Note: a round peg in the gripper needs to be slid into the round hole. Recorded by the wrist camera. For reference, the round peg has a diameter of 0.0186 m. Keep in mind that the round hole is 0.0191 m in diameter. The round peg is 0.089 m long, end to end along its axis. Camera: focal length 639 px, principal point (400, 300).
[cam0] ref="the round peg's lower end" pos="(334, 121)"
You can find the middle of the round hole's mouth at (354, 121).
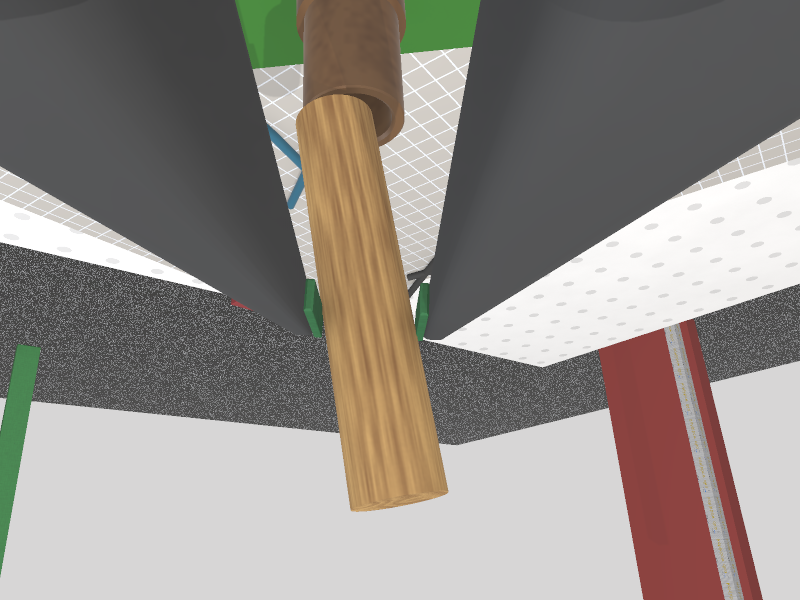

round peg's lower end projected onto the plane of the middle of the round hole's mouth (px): (334, 110)
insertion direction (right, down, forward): [-0.05, -0.92, 0.39]
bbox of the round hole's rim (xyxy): [315, 95, 392, 145]
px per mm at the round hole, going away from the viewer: 2.6
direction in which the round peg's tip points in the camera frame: [-0.18, -0.90, 0.39]
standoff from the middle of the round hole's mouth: 3.3 mm
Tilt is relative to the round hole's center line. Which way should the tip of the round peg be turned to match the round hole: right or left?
Right
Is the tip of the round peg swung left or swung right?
It's swung left.
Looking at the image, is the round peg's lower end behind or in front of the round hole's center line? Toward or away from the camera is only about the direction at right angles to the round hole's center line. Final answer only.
in front
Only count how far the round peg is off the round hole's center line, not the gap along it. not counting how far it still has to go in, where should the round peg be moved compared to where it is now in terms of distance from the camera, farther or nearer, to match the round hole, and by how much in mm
farther, 4.2 mm
